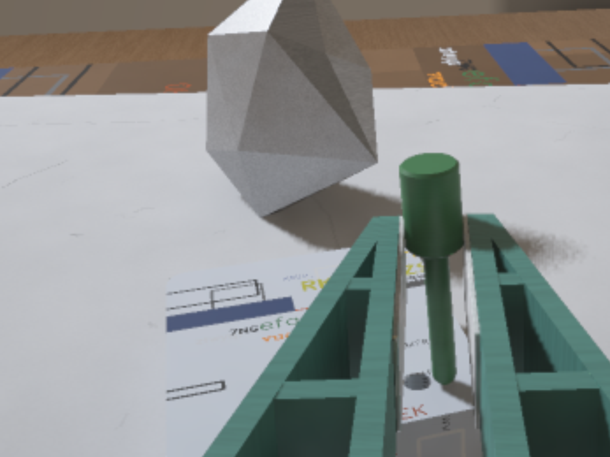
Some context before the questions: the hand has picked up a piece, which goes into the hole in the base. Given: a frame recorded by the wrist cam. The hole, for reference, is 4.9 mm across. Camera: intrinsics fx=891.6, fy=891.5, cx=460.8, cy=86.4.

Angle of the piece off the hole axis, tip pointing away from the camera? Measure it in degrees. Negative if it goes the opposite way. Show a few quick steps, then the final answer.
If it were straight, the piece would be seen about 55° from end-on
It's seen about 54° from end-on
Its tail end leans 55 - 54 = 1° nearer to the camera, so its tip points further from the camera
=> 1

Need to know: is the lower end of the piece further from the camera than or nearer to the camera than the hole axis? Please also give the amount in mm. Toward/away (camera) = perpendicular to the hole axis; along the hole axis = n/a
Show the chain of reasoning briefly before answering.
Tip at (445, 382), hole at (418, 381)
Gap along the axis ≈ 0.2 mm
Pushed straight in, it lands at (445, 382)
Its miss has a component of 2.5 px nearer to the camera
Scale that way ≈ 3.46 px/mm
Offset = 2.5 / 3.46 = 0.7 mm
=> nearer, 0.7 mm

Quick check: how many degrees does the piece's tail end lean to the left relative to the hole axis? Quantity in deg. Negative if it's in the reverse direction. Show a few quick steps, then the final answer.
Tip at (445, 382)
30 mm back along its center line: (433, 225)
If it were straight, that would be at (441, 222)
The difference has a component of 8.6 px to the left
At about 6.16 px/mm, that's 8.6 / 6.16 = 1.4 mm
Its tail end leans asin(1.4 / 30) = 3° that way, so its tip points to the right
=> 3

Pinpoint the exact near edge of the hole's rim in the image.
(418, 390)

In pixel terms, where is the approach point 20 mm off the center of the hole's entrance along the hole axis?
(414, 277)

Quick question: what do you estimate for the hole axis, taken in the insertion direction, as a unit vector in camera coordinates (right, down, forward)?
[0.01, 0.96, 0.28]

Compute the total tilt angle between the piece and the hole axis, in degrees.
3°
